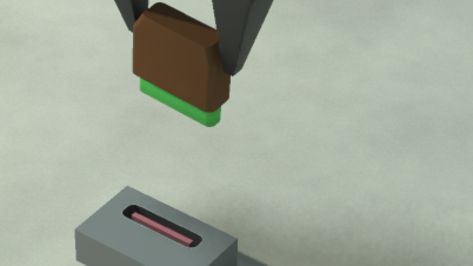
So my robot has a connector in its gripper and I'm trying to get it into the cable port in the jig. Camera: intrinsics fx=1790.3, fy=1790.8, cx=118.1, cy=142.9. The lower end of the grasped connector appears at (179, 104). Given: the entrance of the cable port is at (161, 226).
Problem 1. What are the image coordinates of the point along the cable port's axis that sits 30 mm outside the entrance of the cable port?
(160, 156)

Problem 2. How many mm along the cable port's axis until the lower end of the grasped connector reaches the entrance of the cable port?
45.9 mm

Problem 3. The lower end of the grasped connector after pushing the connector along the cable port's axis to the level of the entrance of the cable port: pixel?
(180, 212)

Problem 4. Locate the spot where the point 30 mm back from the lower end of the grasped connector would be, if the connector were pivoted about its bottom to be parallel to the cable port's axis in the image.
(178, 27)

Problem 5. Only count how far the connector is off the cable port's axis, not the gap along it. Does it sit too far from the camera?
Yes.

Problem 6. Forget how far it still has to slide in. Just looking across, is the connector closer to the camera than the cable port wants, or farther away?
farther away

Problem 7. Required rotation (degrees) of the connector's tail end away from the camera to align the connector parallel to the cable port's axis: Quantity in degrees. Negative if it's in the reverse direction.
4

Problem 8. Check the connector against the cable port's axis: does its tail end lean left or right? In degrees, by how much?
right, 2 deg

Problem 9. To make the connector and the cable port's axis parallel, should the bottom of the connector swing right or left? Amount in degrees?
right, 2 deg

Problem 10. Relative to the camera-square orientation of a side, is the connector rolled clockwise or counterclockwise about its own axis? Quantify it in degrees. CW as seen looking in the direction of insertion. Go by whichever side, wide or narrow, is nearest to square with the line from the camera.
clockwise, 36 deg
